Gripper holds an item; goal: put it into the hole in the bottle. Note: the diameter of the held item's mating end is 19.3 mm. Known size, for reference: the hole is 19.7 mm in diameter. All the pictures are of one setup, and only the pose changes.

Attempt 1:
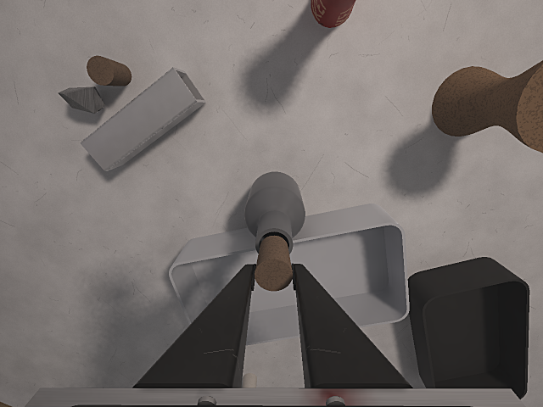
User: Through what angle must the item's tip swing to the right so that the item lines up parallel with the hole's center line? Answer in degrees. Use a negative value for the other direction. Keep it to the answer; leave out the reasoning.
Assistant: 0

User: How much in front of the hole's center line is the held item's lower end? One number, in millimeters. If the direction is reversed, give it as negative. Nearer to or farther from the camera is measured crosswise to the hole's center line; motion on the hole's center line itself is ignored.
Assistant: 0.0
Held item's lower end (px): [273, 247]
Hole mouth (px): [274, 245]

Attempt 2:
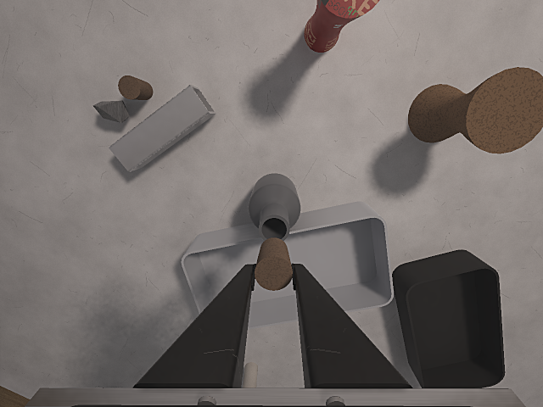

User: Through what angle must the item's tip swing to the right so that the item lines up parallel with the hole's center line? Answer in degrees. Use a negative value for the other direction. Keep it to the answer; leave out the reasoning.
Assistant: 0

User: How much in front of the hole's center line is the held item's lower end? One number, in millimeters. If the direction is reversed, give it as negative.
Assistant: 2.4
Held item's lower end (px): [273, 250]
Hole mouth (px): [274, 229]

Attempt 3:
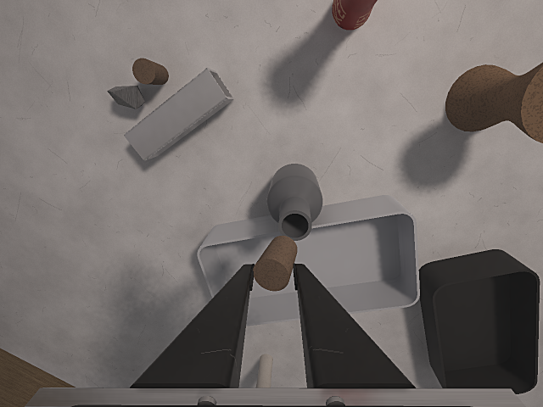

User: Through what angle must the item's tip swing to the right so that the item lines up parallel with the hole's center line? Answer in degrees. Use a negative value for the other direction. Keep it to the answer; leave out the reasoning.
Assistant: -12

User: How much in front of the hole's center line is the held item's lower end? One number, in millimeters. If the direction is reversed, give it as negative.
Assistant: -2.3
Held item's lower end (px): [283, 248]
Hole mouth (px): [294, 225]

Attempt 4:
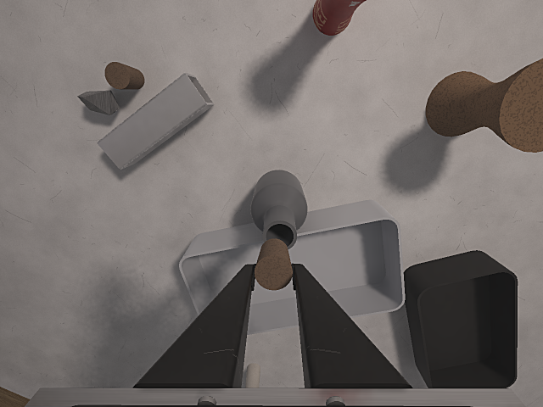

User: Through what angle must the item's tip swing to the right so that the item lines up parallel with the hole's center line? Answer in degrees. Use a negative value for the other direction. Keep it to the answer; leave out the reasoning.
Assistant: 0

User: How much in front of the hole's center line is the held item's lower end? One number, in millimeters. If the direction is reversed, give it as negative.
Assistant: -0.6
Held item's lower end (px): [274, 251]
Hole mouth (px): [279, 236]

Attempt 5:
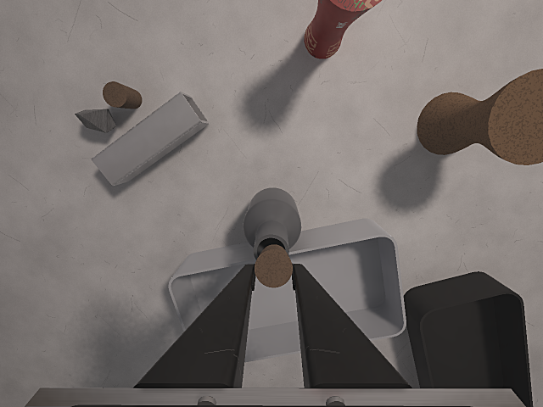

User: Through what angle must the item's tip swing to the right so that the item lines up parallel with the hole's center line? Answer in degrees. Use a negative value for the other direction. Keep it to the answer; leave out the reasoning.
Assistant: -1

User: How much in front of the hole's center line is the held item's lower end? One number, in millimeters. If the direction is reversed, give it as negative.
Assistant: 0.3
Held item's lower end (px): [274, 258]
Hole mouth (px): [271, 251]

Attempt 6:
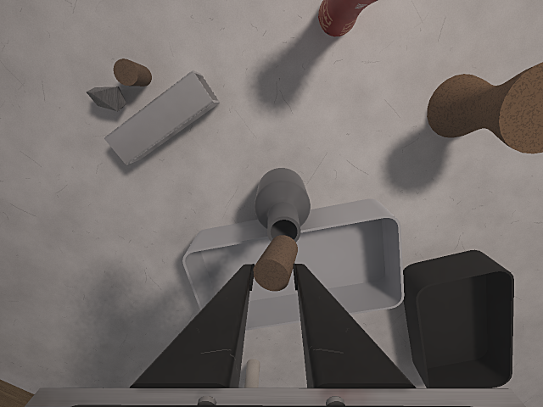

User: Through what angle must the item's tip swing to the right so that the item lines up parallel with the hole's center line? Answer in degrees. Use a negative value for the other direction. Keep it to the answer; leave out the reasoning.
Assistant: -16

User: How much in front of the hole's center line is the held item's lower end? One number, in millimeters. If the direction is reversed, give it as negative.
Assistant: 1.9
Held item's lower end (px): [284, 247]
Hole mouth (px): [283, 232]

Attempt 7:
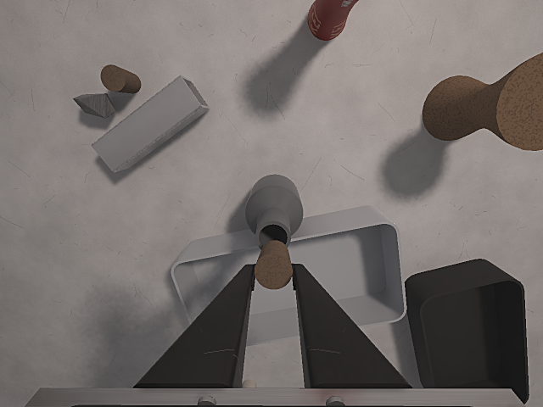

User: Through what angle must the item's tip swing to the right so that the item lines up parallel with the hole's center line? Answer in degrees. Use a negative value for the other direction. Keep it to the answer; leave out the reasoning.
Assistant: -1

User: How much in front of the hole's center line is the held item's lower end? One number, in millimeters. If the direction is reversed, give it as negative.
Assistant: -5.2
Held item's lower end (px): [274, 253]
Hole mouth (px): [273, 237]

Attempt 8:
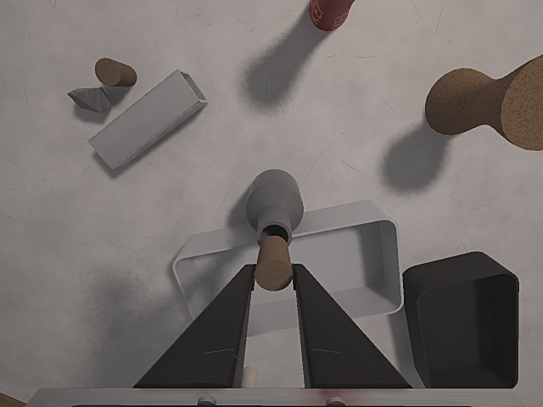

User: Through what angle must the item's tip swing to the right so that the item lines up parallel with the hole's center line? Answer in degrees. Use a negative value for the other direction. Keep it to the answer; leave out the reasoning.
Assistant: 0

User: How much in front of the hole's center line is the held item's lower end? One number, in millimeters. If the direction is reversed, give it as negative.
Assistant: 0.0
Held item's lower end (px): [273, 247]
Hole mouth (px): [274, 237]
